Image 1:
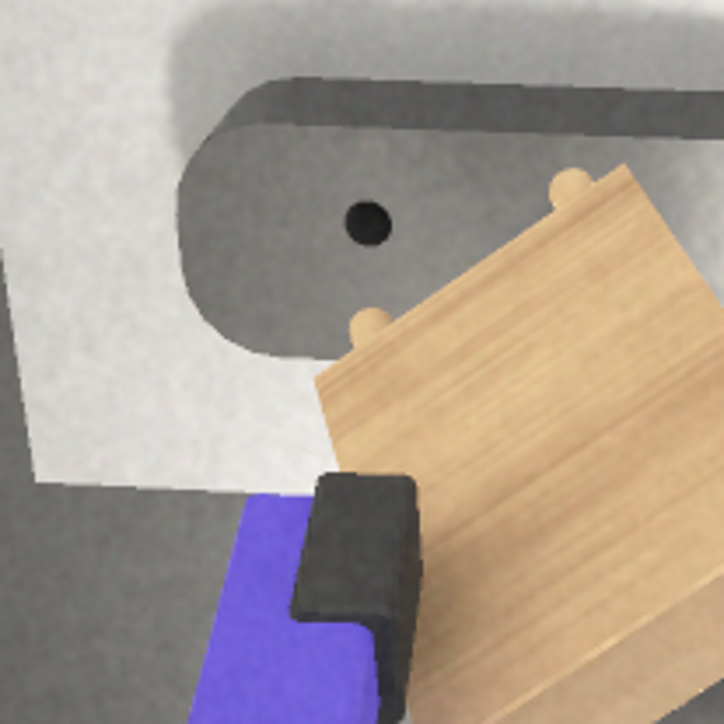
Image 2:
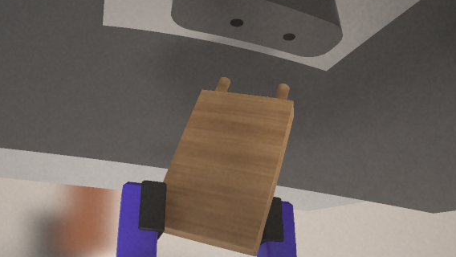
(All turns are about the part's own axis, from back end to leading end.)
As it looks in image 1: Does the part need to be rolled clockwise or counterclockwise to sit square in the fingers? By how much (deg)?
clockwise, 32 deg
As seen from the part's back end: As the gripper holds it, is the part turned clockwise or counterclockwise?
counterclockwise
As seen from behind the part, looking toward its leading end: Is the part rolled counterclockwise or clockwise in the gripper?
counterclockwise
